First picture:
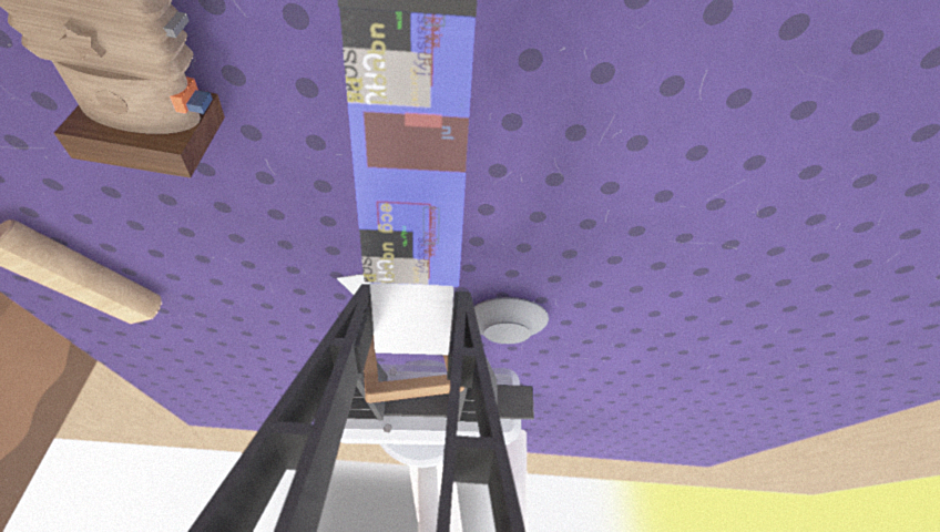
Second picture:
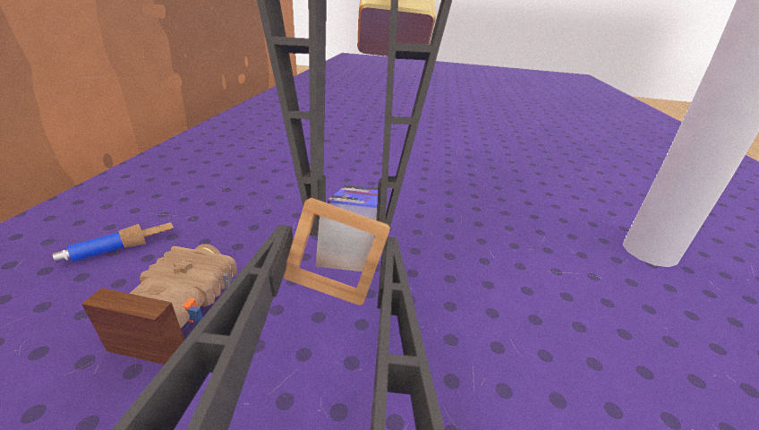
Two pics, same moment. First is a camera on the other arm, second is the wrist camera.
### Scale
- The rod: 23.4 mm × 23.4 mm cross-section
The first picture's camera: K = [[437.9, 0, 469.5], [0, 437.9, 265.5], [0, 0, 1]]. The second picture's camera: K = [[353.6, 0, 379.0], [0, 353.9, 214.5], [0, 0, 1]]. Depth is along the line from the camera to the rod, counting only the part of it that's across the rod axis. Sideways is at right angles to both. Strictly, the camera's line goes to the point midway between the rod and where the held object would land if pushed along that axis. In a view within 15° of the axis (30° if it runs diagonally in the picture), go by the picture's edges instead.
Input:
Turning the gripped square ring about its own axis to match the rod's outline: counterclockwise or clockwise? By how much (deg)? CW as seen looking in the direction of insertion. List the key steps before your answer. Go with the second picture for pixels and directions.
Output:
Across its leading end, its midline runs from [297, 236] to [376, 264]
Matched to the rod, that would run from [295, 245] to [378, 255]
So it's rolled about 13° clockwise
Final answer: Counterclockwise, 13 deg

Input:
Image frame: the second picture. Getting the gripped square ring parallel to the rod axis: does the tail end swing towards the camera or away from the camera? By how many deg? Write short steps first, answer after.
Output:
If it were straight, the gripped square ring would be seen about 18° from end-on
It's seen about 20° from end-on
Its tail end leans 20 - 18 = 2° away from the camera, so its leading end points towards the camera
Final answer: Towards, 2 deg

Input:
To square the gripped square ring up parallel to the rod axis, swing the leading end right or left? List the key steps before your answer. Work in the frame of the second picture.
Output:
Leading end at [336, 250]
10 mm back along its center line: [331, 258]
If it were straight, that would be at [333, 258]
The difference has a component of 1.1 px left
At about 2.79 px/mm, that's 1.1 / 2.79 = 0.4 mm
Its tail end leans asin(0.4 / 10) = 2° that way, so its leading end points right
Final answer: Left

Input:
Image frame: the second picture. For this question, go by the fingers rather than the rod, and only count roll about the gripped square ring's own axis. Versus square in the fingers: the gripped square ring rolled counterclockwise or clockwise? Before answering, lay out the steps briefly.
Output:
Across its leading end, its midline runs from [297, 236] to [376, 264]
Square in the fingers, that would run from [295, 245] to [378, 255]
So it's rolled about 13° clockwise
Final answer: Clockwise

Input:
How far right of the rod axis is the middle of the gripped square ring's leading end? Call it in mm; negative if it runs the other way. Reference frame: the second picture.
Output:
-1.8

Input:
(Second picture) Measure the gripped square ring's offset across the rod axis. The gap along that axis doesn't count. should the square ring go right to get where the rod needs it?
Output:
yes

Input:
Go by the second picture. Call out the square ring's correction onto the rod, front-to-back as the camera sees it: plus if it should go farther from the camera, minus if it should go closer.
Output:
-0.9 mm

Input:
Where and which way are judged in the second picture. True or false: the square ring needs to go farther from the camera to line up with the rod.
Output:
False
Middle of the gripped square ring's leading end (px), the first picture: [410, 351]
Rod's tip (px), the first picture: [416, 328]
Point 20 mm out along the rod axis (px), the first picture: [416, 369]
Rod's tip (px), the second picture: [345, 242]
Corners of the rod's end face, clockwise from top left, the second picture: [319, 212], [376, 218], [370, 272], [315, 266]
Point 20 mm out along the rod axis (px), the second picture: [339, 257]
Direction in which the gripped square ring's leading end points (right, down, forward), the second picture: [0.07, -0.19, 0.98]
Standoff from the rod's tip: 11.2 mm
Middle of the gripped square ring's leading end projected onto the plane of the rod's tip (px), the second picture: [340, 243]
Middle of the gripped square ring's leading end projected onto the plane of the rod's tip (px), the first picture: [410, 327]

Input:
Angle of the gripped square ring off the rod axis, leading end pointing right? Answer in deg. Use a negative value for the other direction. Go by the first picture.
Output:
3
